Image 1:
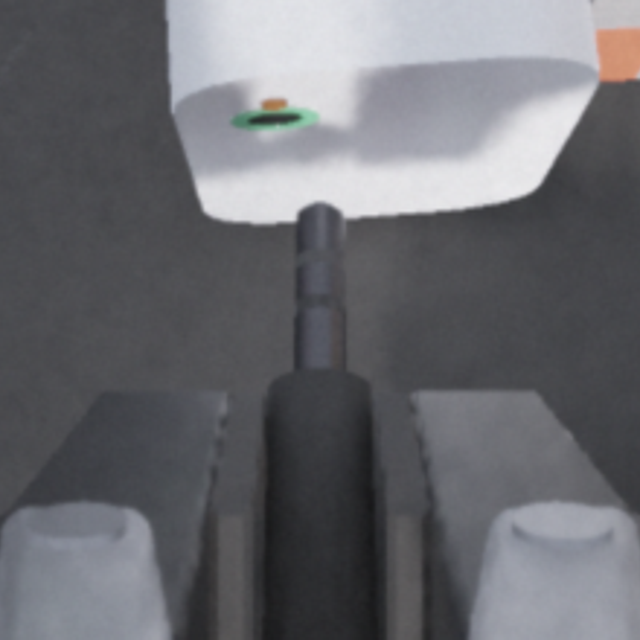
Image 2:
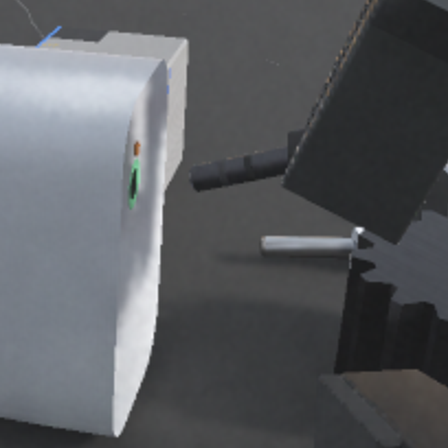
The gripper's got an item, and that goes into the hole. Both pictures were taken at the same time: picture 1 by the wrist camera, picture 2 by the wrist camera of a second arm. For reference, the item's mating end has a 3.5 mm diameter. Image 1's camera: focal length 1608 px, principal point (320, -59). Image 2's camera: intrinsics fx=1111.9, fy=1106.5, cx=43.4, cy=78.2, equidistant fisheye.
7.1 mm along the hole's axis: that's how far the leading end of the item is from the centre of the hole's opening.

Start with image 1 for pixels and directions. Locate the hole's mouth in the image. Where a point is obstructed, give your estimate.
(275, 118)

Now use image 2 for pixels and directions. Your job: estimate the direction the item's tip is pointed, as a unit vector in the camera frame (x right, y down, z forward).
[-0.88, 0.22, 0.42]

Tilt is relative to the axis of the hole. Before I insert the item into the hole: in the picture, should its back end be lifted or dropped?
Dropped

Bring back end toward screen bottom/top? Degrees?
Toward screen bottom, 17°

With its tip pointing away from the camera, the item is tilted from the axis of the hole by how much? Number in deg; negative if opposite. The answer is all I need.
13

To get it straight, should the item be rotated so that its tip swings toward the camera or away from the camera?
Toward the camera

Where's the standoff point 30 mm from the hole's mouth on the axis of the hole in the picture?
(368, 209)

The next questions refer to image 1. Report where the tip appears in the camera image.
(320, 210)

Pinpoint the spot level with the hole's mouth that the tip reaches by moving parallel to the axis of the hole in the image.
(312, 114)

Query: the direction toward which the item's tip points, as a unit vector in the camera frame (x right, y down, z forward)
[0.00, -0.75, 0.66]

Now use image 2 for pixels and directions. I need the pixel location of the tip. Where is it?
(192, 179)

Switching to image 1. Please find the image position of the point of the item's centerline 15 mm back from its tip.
(320, 406)

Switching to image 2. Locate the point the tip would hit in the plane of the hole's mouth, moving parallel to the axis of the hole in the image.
(138, 173)

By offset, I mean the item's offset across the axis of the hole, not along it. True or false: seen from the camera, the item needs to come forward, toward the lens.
True

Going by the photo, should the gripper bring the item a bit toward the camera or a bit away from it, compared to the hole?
A bit toward the camera, 2.4 mm.

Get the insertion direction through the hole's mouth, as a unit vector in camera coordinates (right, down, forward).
[-0.96, -0.10, 0.27]

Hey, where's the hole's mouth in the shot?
(133, 183)
